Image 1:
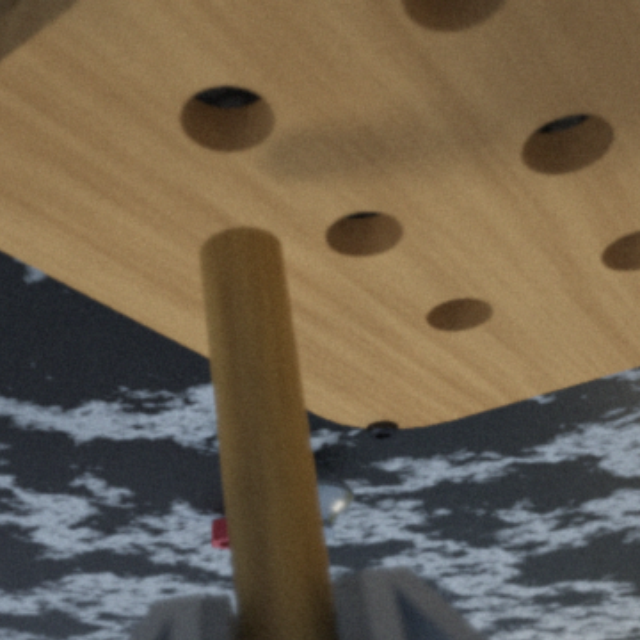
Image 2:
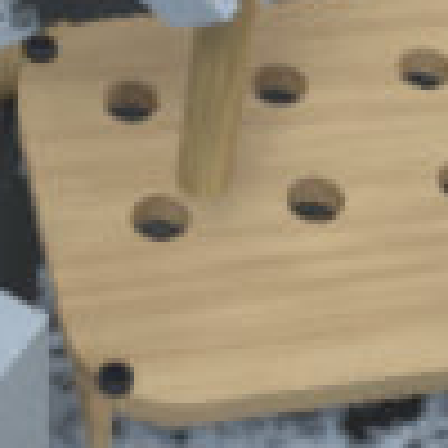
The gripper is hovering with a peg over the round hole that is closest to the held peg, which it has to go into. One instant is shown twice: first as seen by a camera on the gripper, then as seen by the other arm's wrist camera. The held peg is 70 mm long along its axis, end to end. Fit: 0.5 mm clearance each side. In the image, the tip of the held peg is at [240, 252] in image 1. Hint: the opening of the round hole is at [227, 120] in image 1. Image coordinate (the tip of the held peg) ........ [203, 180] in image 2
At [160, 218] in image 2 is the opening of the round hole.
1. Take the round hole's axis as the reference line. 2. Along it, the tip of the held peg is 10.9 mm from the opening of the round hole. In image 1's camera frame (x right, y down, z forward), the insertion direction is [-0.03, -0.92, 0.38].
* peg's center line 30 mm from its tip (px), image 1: [278, 552]
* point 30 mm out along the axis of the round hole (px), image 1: [229, 408]
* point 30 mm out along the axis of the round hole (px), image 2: [172, 76]
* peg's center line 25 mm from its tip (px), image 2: [221, 46]
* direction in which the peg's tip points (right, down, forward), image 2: [-0.07, 0.60, 0.79]
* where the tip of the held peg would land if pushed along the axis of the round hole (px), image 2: [197, 228]
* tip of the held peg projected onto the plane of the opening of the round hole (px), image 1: [239, 161]
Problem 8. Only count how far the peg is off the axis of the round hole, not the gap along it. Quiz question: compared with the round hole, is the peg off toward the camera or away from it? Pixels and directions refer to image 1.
Away from it
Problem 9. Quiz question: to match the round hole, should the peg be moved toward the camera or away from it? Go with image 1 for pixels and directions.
Toward it
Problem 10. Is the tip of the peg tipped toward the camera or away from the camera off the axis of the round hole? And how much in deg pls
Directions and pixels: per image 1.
away, 1 deg
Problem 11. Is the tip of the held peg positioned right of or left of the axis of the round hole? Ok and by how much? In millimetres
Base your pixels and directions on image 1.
right, 1.1 mm
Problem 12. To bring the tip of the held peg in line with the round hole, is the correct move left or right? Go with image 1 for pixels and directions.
left
